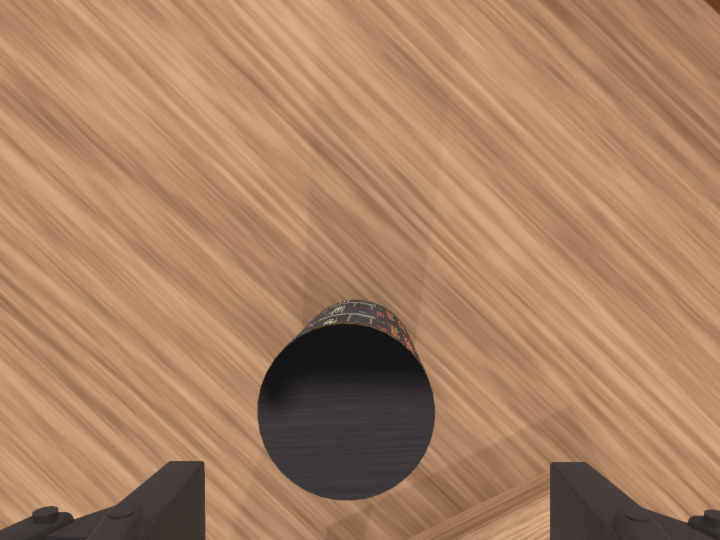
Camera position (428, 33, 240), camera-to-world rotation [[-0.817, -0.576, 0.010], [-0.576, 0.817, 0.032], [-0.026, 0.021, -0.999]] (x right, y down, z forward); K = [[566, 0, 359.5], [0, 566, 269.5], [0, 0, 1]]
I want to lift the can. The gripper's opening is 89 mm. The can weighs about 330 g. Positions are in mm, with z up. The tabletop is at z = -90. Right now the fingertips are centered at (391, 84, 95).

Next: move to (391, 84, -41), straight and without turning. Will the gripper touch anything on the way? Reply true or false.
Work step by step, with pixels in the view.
Path of the gripper's tip: (376, 502) to (375, 384)
Height above the table: 185 mm to 49 mm
After 115 mm, a finger hits the can at (257, 416).
Answer: true
